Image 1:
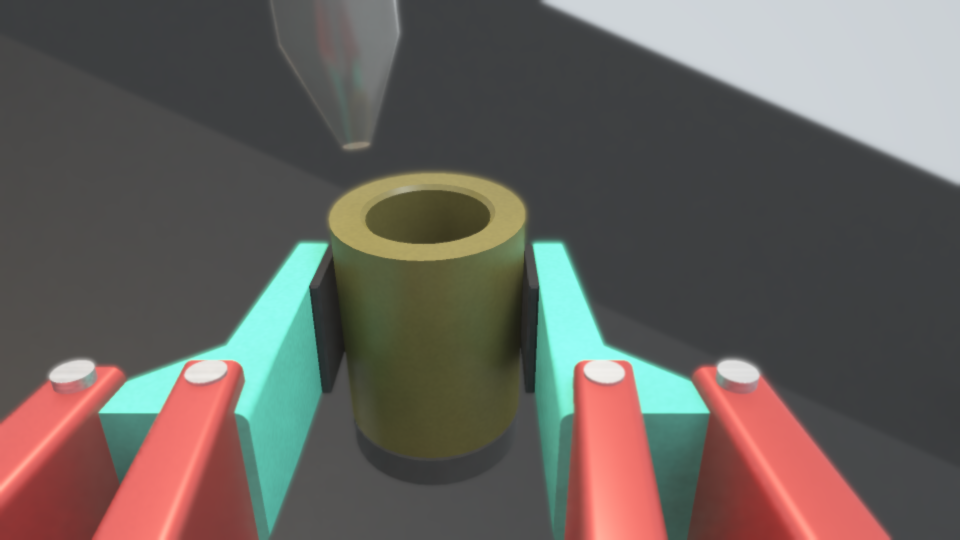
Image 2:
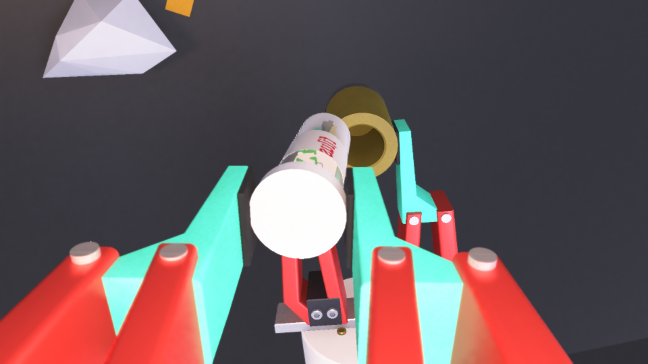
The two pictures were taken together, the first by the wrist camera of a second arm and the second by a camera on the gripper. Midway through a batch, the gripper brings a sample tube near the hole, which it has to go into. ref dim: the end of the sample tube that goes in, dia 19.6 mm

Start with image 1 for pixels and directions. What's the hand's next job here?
Swing the sample tube's rear end 3.6 degrees right and 7.4 degrees closer to the camera, pivoting on its tip. Shift the sample tube 11 mm right and 15 mm closer to the camera. Then push it straight in.
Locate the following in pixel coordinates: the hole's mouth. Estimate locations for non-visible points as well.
(427, 211)
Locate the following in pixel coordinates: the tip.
(356, 145)
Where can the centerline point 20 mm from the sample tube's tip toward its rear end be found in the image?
(337, 23)
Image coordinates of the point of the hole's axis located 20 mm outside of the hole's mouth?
(422, 88)
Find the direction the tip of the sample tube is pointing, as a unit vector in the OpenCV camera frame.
[0.08, 0.91, 0.41]
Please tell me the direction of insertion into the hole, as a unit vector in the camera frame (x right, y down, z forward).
[0.00, 0.86, 0.52]
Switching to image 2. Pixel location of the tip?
(328, 126)
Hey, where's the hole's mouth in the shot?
(361, 147)
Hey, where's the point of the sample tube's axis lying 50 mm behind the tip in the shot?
(314, 167)
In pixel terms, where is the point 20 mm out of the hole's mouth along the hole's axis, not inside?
(364, 167)
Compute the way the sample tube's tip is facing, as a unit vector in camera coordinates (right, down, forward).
[0.10, -0.36, 0.93]
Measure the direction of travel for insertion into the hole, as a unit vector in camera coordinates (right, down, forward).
[0.01, -0.46, 0.89]
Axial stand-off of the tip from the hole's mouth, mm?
6 mm
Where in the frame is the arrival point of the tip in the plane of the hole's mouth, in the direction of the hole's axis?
(328, 121)
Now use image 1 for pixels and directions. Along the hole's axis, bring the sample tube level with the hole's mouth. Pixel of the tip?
(359, 178)
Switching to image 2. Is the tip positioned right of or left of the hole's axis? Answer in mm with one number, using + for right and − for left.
-13
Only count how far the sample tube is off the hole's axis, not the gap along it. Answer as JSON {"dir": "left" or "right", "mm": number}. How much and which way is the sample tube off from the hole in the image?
{"dir": "left", "mm": 13}
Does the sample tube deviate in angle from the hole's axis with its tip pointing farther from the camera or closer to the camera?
farther
